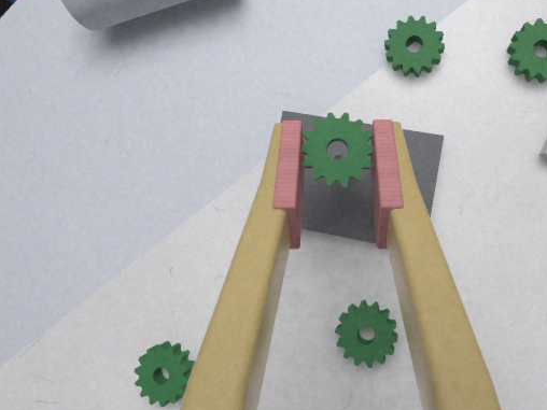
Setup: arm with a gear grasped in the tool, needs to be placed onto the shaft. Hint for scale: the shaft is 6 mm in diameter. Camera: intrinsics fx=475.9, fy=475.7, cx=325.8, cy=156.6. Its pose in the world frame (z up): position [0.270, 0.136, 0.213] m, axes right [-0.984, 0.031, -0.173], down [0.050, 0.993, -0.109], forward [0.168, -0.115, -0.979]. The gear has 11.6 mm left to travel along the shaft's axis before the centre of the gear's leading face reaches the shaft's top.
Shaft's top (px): (338, 159)
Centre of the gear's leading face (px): (337, 151)
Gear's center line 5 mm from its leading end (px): (337, 149)
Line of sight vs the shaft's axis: 10 degrees
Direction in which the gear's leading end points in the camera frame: [0.02, 0.10, 0.99]
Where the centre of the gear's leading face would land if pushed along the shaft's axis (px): (342, 155)
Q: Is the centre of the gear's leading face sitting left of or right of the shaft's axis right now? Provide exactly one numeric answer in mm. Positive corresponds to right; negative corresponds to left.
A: 1.5
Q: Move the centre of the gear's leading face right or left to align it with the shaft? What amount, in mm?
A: Left, 1.5 mm
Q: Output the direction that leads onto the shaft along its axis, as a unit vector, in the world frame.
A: [0.00, 0.00, -1.00]
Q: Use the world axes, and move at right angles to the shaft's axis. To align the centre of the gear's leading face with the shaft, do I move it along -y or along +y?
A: +y
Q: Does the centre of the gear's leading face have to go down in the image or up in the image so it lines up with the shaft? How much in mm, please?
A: Down, 1.6 mm
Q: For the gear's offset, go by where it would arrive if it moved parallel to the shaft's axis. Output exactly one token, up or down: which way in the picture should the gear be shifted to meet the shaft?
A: down
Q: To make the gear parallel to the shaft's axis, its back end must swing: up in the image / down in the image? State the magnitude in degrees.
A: Up, 1 degree
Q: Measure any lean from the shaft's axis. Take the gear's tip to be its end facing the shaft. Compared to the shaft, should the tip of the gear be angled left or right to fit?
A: Right.
